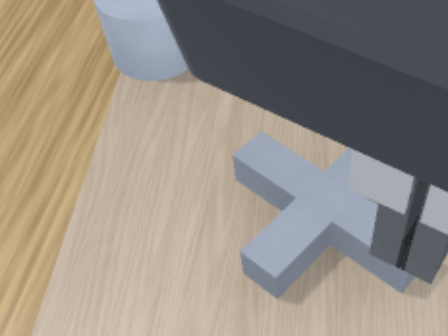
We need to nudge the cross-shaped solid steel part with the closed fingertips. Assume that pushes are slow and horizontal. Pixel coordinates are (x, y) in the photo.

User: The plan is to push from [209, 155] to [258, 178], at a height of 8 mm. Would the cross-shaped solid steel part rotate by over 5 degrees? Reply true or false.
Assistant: false
